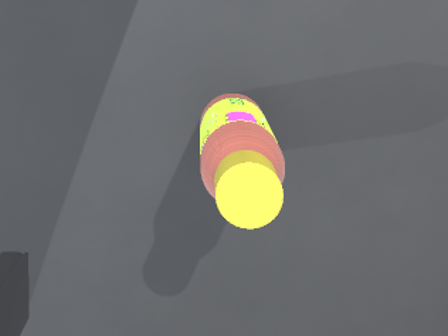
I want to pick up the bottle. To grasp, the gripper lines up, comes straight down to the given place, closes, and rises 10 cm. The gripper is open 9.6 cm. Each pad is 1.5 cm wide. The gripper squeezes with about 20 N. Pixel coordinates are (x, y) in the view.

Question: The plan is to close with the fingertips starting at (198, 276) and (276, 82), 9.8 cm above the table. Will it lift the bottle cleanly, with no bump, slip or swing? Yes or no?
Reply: Yes
